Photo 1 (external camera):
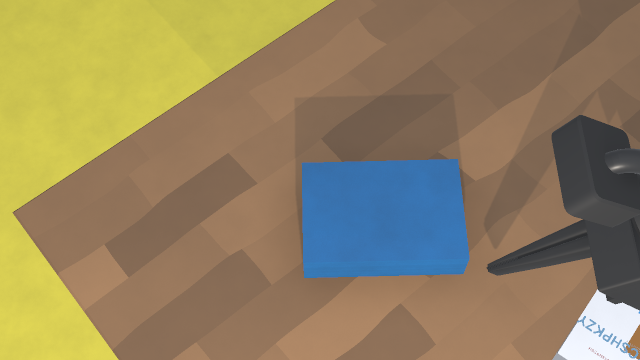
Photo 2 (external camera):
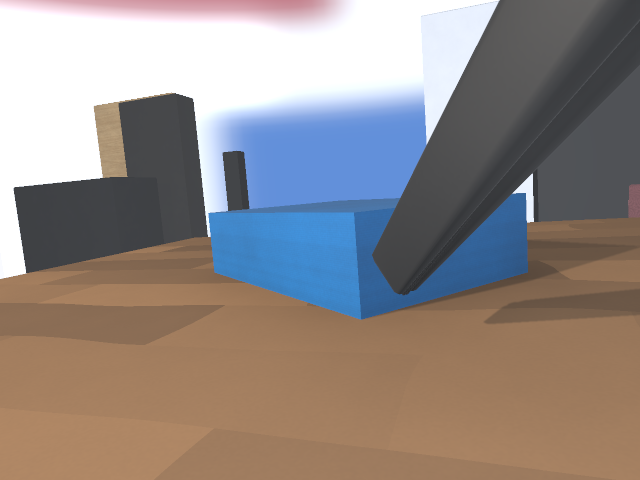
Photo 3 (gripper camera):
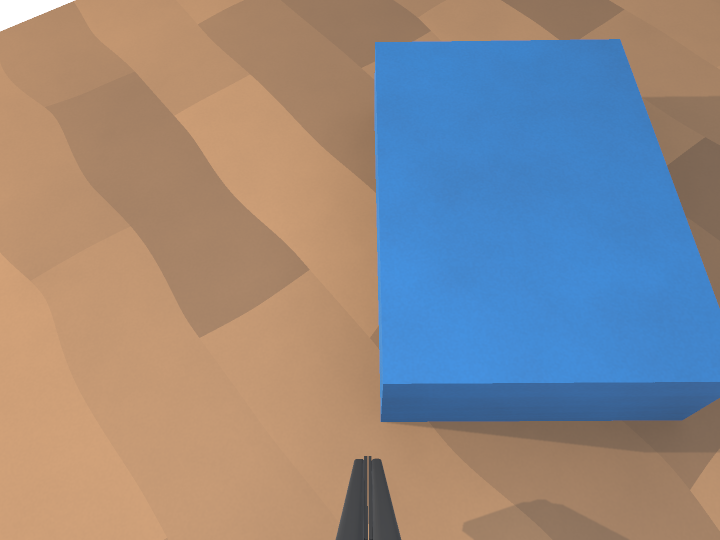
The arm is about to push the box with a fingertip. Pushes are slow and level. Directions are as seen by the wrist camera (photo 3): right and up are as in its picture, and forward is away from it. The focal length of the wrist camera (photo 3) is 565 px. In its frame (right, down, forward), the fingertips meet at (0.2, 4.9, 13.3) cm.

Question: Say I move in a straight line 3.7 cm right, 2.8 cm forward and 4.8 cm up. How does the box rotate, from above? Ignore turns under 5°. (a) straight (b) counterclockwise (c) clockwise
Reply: a
